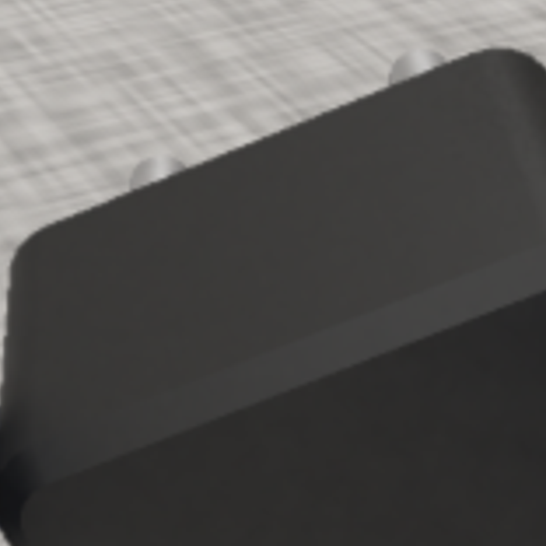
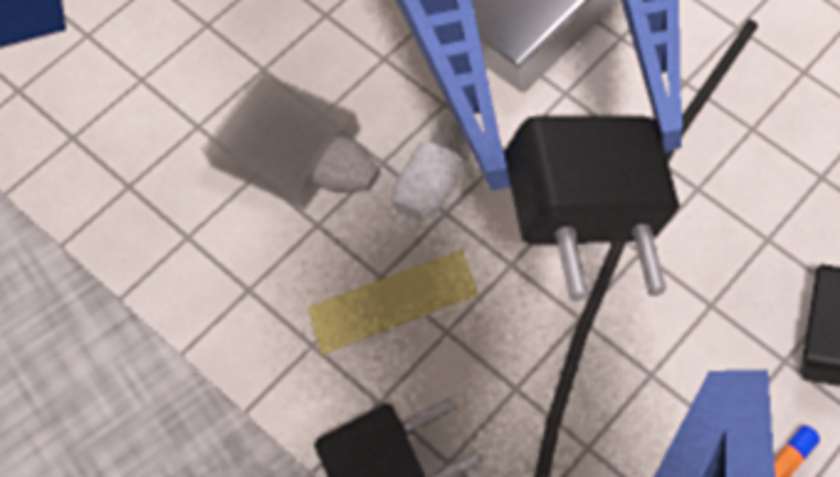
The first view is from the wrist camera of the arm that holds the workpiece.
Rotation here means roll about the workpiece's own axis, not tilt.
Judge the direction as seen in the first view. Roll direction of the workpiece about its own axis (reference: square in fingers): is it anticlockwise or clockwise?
anticlockwise
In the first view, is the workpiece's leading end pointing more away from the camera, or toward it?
away
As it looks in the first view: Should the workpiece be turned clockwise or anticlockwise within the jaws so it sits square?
clockwise
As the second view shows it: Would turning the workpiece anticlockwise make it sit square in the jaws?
yes
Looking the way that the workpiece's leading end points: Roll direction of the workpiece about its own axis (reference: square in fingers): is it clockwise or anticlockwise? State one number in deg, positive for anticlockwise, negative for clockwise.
24
